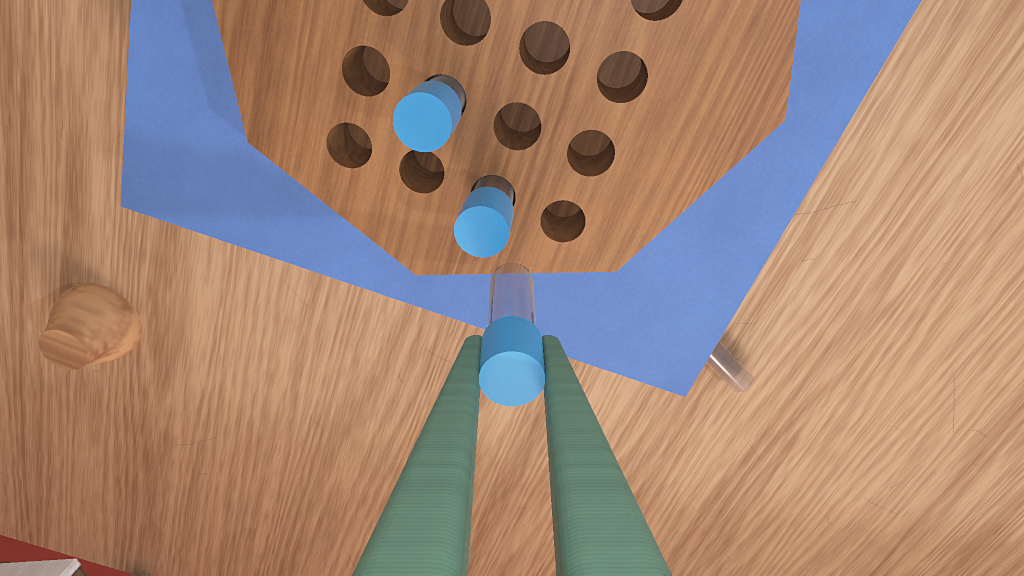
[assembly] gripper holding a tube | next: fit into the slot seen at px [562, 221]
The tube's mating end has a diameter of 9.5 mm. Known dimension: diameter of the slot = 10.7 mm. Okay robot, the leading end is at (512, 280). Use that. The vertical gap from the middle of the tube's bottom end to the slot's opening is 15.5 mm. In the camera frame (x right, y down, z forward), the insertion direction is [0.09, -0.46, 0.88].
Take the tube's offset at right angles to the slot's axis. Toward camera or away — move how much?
9.2 mm toward the camera.

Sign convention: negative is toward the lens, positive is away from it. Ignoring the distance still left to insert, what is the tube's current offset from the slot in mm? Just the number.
9.2

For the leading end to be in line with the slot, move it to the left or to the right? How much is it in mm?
right, 10.0 mm

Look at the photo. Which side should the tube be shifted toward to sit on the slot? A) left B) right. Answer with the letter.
B

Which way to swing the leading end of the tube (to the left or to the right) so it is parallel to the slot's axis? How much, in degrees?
right, 5 degrees

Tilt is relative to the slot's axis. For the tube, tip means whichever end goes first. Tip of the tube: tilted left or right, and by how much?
Left by 5°

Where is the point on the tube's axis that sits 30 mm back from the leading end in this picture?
(512, 354)

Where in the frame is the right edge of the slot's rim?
(585, 224)

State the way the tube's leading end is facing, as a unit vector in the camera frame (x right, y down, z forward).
[0.00, -0.46, 0.89]

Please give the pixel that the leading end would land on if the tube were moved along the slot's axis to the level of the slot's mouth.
(517, 251)

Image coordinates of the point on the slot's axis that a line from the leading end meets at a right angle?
(561, 248)

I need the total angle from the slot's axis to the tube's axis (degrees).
5 degrees
